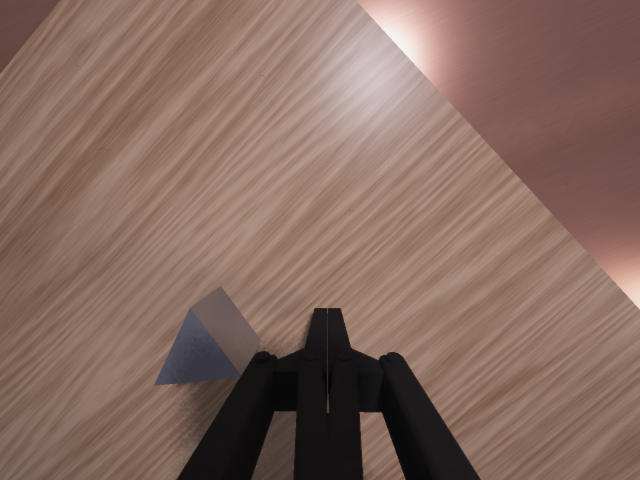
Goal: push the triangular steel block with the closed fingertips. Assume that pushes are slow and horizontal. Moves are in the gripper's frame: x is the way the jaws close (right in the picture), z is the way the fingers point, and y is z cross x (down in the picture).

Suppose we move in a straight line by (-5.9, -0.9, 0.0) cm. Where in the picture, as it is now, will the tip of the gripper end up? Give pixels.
(203, 302)

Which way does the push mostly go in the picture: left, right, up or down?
left

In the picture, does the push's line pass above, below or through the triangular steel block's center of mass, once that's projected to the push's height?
Above it

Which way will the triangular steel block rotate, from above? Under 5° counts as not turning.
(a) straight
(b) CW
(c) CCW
c
